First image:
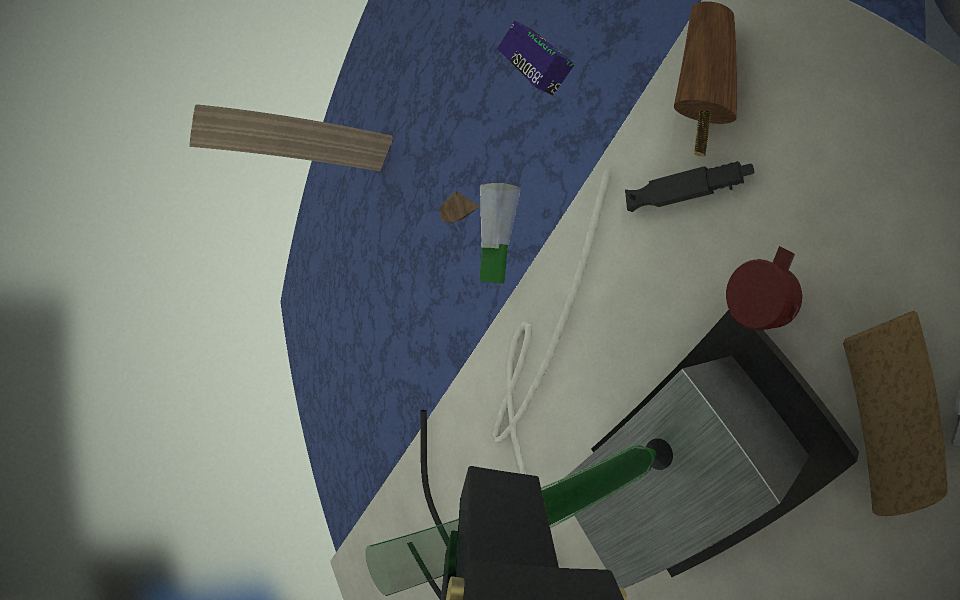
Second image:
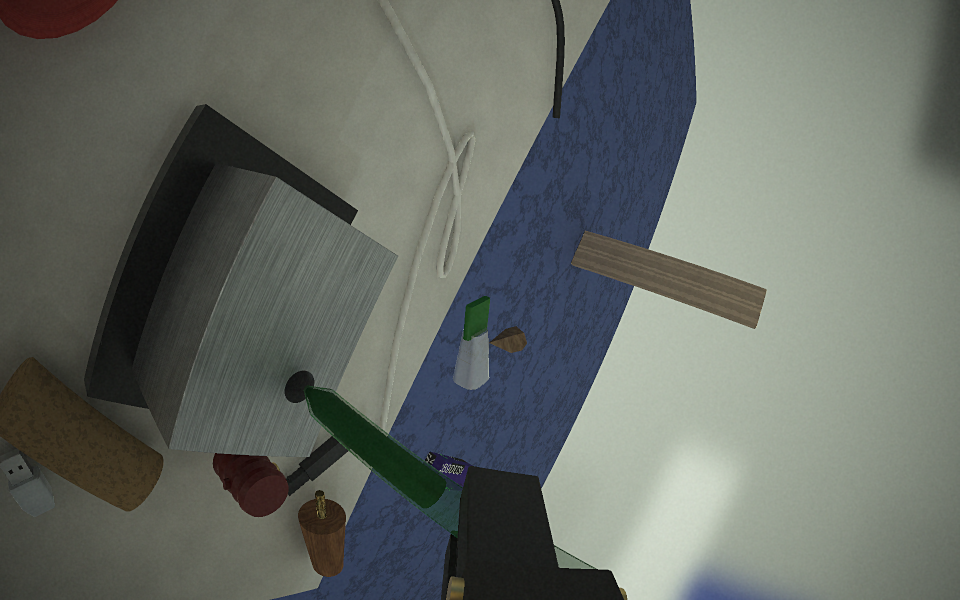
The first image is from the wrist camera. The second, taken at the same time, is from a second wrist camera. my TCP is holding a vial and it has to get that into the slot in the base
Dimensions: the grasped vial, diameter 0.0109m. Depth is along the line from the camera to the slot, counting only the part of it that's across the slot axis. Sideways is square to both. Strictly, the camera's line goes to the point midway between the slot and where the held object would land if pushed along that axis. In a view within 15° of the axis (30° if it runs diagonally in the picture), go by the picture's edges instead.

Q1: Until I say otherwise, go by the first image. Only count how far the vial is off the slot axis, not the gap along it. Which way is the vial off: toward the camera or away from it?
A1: Away from the camera, 0.7 mm.
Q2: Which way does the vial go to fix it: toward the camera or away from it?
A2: Toward the camera, 0.7 mm.
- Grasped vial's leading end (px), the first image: [652, 452]
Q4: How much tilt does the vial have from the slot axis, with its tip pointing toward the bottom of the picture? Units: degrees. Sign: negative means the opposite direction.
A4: -2
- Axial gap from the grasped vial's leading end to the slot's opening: 1.9 mm
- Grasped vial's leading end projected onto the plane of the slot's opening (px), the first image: [655, 451]
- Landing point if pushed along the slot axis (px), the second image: [304, 386]
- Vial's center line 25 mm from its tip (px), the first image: [612, 474]
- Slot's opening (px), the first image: [658, 454]
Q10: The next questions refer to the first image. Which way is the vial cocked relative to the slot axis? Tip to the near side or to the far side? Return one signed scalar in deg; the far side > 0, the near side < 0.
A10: 1
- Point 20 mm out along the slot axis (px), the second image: [336, 417]
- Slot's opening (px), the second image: [299, 387]
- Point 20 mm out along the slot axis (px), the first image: [627, 470]
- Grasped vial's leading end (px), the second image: [307, 389]
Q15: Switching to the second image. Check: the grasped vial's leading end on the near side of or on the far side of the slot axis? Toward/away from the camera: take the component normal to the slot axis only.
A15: Far side
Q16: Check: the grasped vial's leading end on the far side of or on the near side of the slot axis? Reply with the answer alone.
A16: Far side
